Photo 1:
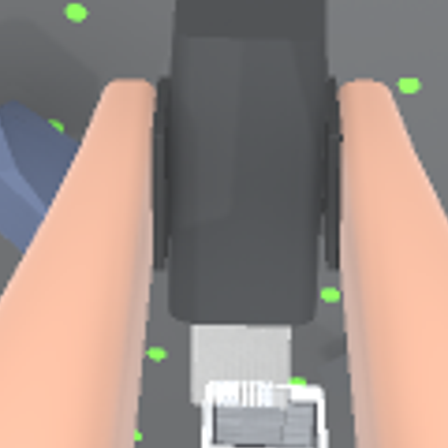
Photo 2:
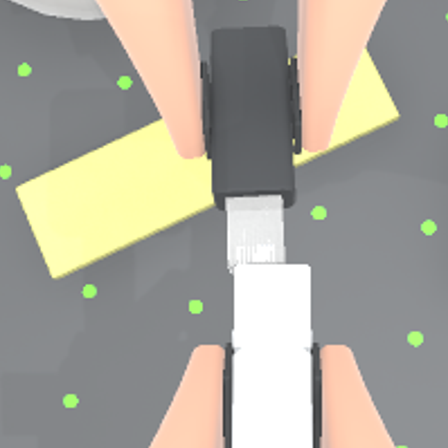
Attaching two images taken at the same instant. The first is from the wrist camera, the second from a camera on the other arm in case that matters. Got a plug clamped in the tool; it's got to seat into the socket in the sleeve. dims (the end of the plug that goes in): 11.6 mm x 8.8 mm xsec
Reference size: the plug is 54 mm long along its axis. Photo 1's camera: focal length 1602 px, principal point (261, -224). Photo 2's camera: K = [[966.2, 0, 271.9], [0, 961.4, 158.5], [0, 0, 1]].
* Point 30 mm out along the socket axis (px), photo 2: (272, 138)
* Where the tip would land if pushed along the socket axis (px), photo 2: (257, 278)
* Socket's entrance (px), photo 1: (265, 423)
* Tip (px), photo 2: (257, 268)
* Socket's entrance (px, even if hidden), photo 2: (272, 273)
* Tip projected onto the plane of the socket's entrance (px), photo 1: (239, 400)
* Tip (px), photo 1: (240, 388)
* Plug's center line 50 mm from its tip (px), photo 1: (250, 37)
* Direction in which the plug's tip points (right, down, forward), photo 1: [-0.03, 0.93, 0.37]
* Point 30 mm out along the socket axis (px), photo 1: (282, 221)
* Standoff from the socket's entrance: 2.0 mm

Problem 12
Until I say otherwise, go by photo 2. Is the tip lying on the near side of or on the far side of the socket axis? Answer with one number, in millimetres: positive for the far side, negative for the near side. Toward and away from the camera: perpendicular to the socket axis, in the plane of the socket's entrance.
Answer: 3.6

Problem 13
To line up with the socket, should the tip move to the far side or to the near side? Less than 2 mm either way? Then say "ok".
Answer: Near side
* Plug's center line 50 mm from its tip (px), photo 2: (249, 55)
